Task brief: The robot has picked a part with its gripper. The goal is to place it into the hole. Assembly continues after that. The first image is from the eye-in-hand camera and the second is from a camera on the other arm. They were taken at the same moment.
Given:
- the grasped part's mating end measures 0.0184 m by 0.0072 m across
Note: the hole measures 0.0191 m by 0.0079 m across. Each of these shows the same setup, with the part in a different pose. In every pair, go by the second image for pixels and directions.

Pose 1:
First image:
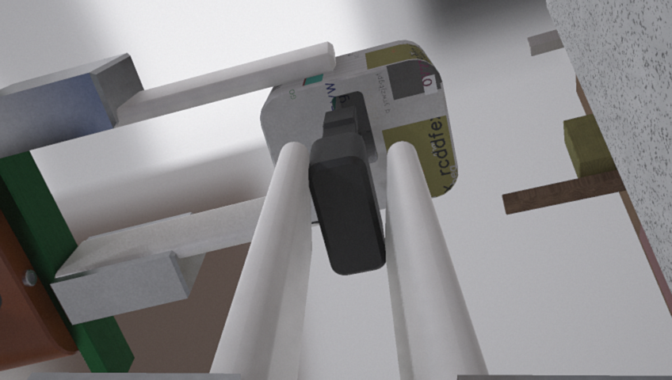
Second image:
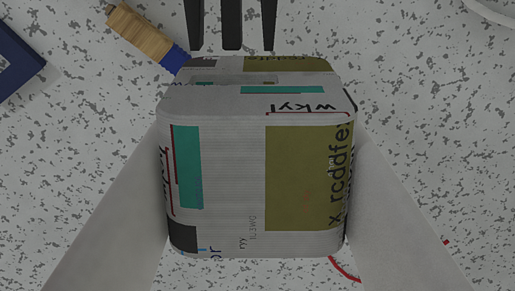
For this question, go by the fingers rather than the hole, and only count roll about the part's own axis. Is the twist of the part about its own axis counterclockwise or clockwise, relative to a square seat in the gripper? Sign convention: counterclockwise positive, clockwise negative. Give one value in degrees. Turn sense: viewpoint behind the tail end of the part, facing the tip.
13

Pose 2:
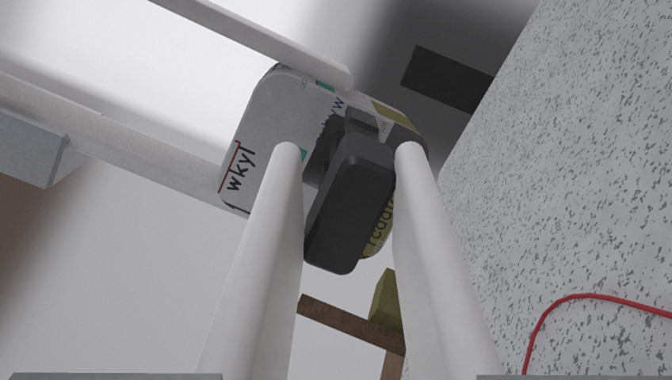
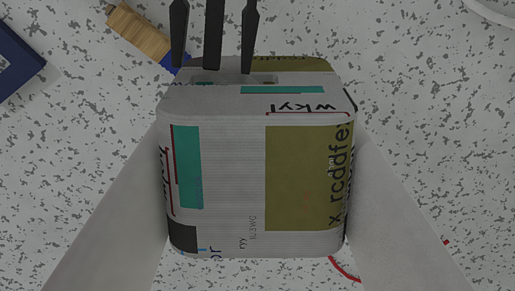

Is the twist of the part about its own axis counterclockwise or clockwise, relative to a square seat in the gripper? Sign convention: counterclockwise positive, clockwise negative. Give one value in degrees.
-24

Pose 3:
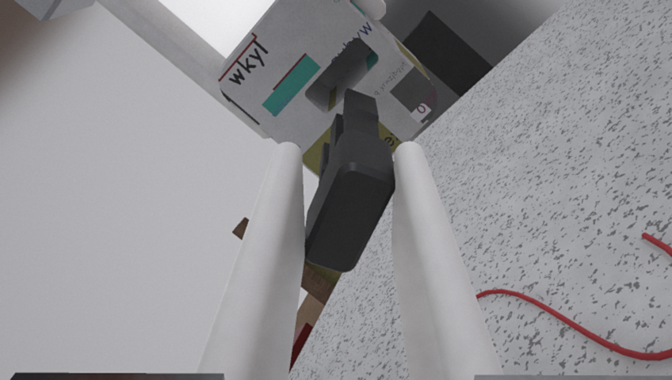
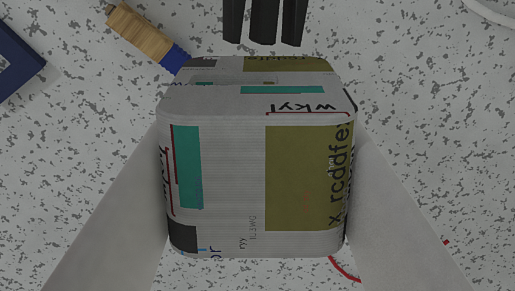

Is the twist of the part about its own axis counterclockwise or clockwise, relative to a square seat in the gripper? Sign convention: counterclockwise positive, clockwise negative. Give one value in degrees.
-22

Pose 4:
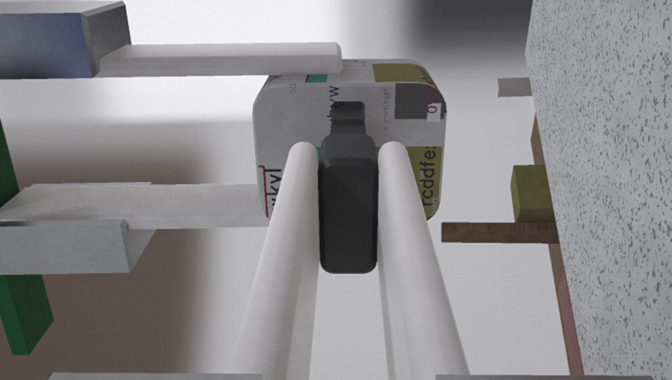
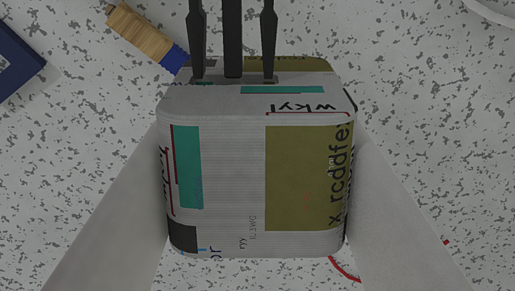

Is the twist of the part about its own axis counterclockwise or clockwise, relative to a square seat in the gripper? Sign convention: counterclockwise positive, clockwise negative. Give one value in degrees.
0

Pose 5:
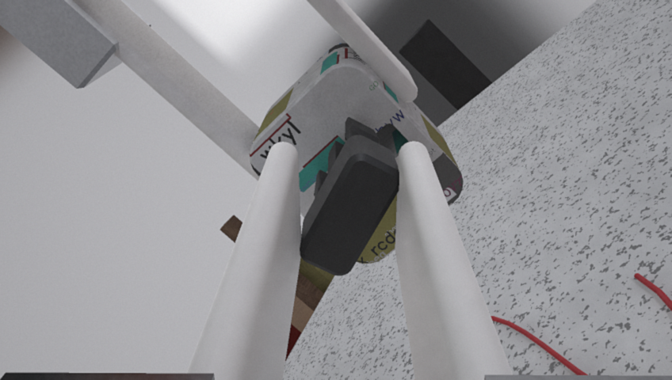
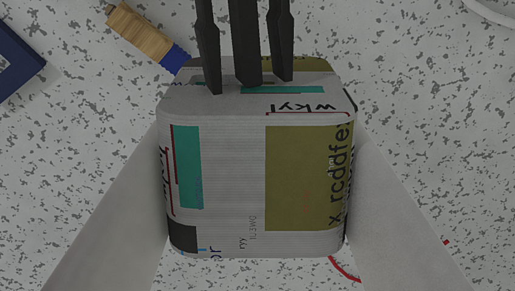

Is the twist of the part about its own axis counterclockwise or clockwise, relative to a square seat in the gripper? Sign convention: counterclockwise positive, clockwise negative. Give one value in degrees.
-28
